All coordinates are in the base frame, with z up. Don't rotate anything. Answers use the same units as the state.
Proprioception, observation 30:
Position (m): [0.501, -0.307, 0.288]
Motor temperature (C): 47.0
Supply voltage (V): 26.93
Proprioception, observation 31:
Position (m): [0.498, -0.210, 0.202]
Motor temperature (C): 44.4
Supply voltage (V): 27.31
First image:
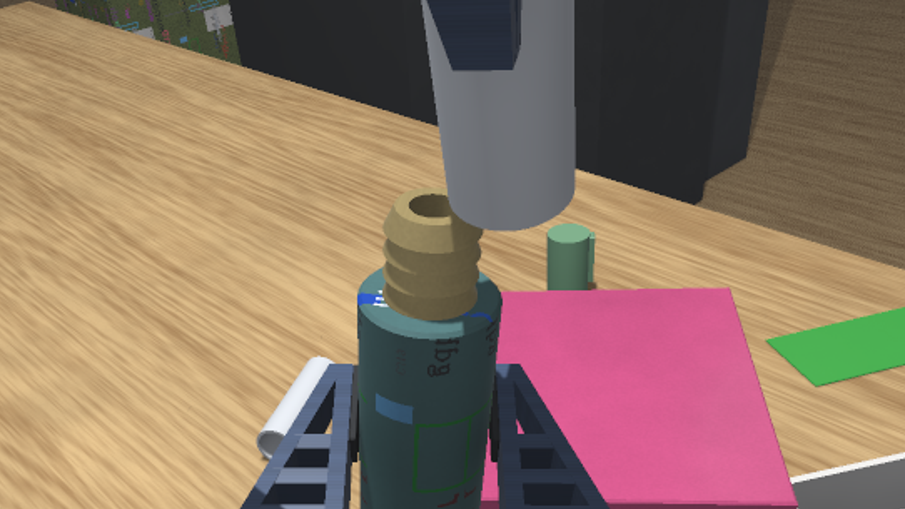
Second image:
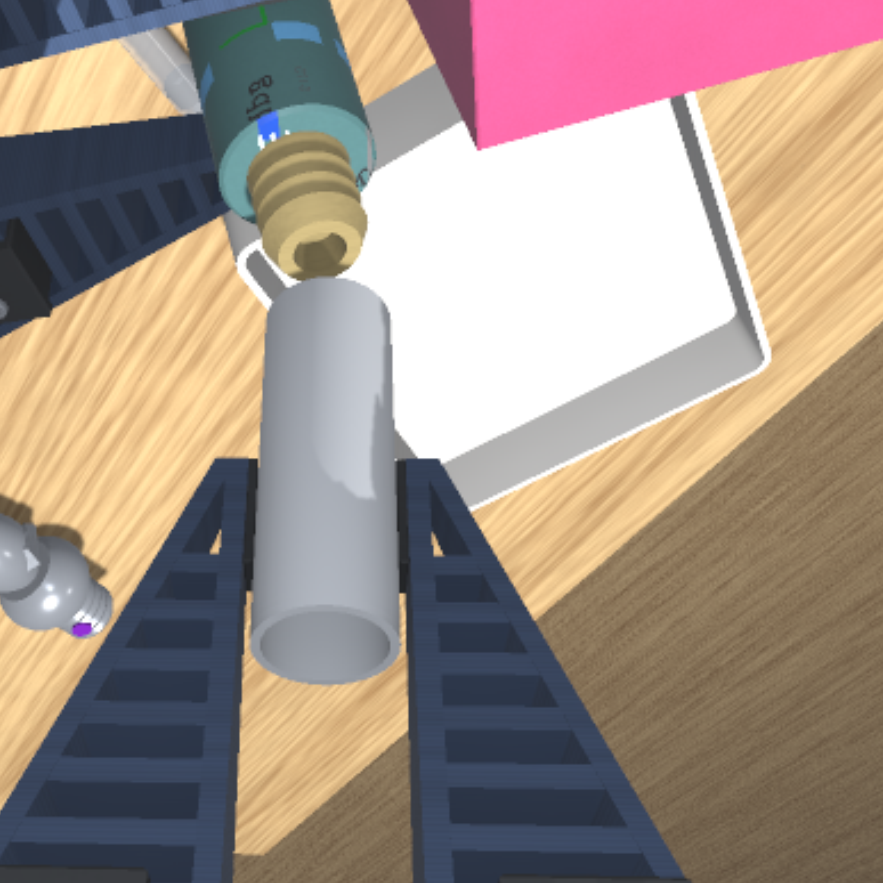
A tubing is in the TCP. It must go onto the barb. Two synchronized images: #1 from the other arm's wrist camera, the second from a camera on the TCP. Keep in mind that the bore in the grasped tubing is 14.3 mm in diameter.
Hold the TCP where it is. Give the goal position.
[0.498, -0.210, 0.202]
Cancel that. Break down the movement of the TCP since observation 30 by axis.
[-0.003, 0.097, -0.086]
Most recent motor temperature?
44.4 C
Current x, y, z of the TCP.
[0.498, -0.210, 0.202]
